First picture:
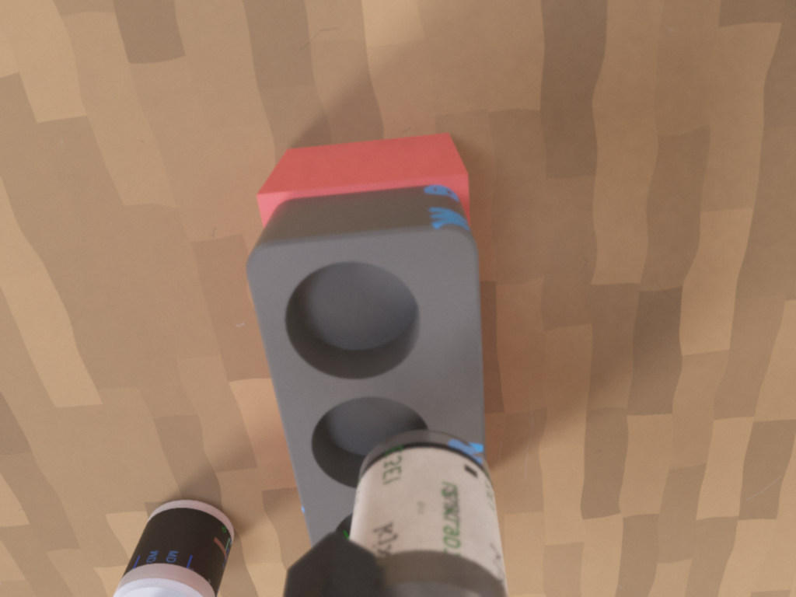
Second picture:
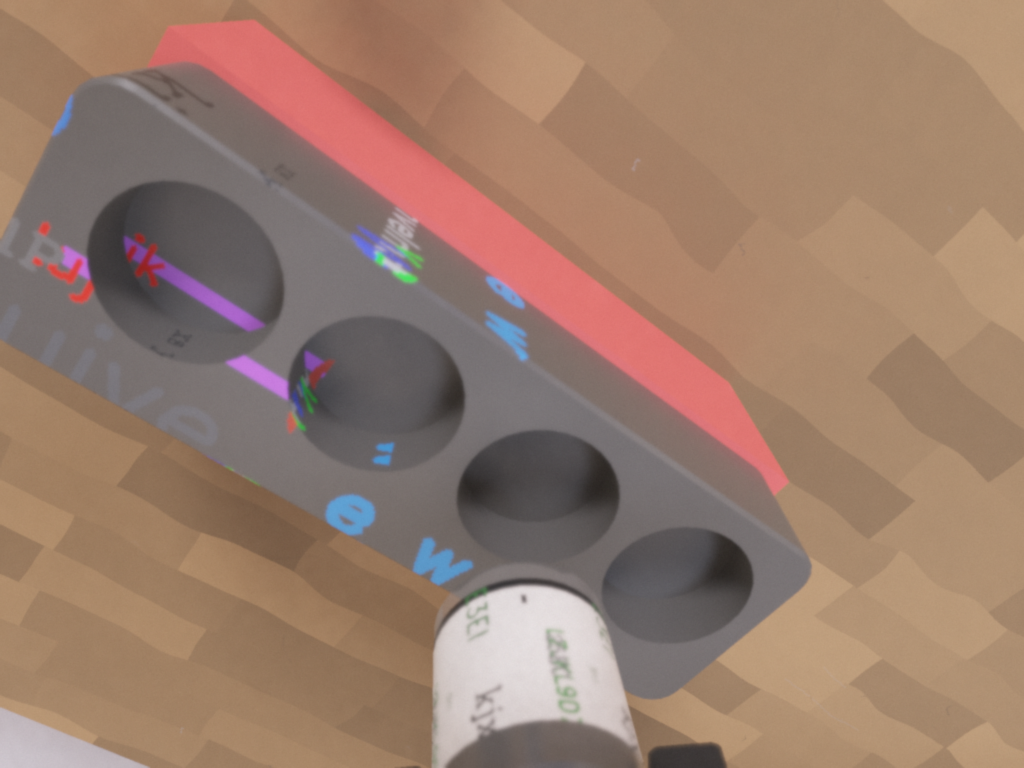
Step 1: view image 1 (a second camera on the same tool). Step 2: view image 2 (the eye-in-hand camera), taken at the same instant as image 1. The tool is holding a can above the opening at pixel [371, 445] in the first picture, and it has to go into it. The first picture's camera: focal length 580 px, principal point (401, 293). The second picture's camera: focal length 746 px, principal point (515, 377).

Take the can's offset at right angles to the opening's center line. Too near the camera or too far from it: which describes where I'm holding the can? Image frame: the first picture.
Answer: Too near the camera.

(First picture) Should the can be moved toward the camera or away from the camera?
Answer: away from the camera

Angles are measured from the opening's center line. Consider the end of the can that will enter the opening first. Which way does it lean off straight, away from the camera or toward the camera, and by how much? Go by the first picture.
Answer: Away from the camera, 2°

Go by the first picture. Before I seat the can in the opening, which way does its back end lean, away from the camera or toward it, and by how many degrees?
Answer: Toward the camera, by 2 degrees.

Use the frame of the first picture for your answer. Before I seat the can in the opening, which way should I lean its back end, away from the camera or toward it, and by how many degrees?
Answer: Away from the camera, by 2 degrees.

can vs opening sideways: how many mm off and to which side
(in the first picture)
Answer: 11 mm, right

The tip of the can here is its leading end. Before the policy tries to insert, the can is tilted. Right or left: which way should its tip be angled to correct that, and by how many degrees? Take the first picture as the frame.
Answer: Left, 3 degrees

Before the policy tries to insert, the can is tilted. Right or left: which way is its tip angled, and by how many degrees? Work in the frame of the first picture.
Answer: Right, 3 degrees
